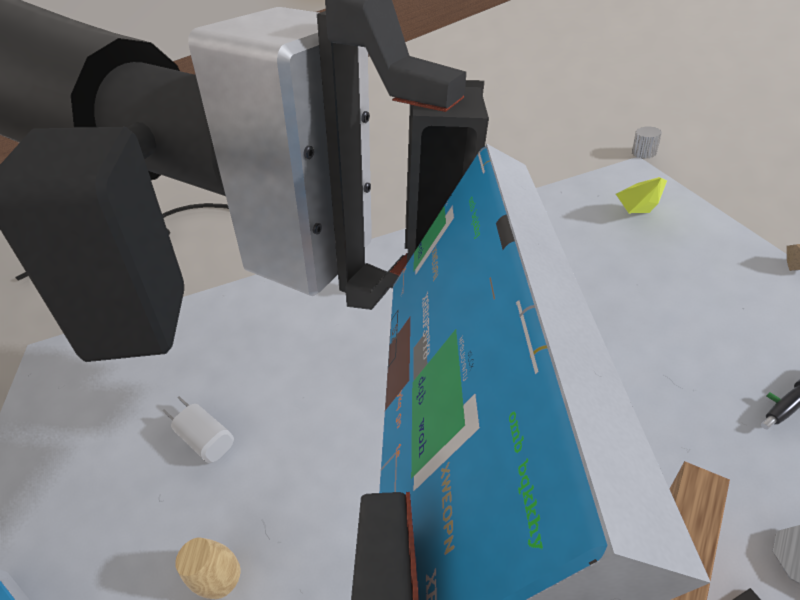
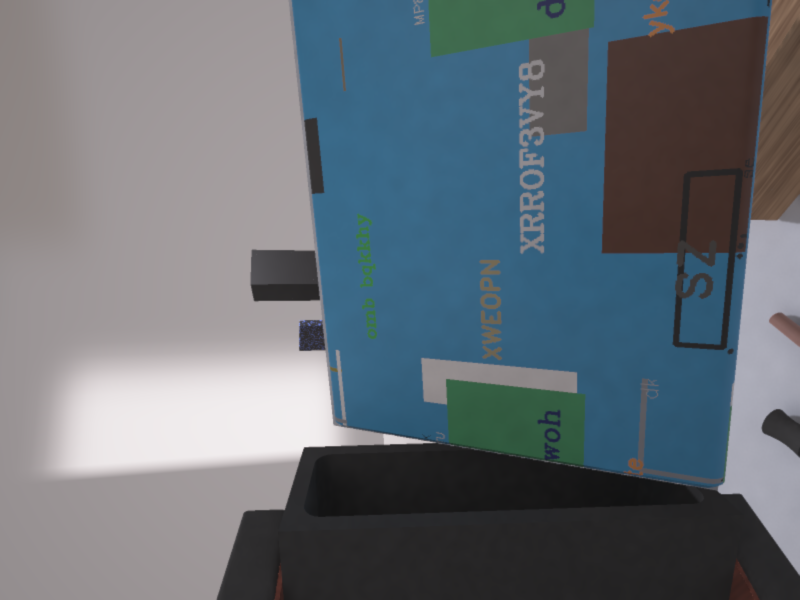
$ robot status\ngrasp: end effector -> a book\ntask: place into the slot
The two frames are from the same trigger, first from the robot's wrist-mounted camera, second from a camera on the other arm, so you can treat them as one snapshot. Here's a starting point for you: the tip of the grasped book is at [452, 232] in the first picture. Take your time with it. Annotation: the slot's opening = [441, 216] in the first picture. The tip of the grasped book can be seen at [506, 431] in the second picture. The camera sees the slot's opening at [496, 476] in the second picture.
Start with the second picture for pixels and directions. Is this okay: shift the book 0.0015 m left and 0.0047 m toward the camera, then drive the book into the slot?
No. Tilt the book's rear end 3° right, pivoting on its tip. Twist it 26° counterclockwise, as seen from its rear end. Then make that move, and guide it straight in.
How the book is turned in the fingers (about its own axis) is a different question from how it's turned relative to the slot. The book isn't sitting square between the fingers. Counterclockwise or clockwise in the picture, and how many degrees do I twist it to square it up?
Counterclockwise, 26°
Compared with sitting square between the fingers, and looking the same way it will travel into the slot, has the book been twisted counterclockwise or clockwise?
clockwise
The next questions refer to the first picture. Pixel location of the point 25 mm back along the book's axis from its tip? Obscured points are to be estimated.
[457, 271]
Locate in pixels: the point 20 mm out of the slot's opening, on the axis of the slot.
[443, 247]
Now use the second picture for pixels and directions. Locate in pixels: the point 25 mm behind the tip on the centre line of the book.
[504, 304]
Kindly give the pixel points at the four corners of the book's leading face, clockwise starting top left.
[335, 425], [370, 394], [704, 439], [722, 491]
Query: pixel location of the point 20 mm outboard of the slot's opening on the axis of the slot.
[500, 375]
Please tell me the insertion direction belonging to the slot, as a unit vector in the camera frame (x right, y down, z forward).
[0.01, 0.97, 0.23]
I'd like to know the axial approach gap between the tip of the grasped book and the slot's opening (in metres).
0.0067
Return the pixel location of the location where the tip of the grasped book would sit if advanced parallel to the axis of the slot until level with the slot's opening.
[505, 463]
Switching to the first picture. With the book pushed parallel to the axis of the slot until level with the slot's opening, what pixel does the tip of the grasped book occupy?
[452, 222]
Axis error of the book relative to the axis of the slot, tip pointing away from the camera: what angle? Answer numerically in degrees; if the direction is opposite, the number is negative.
3
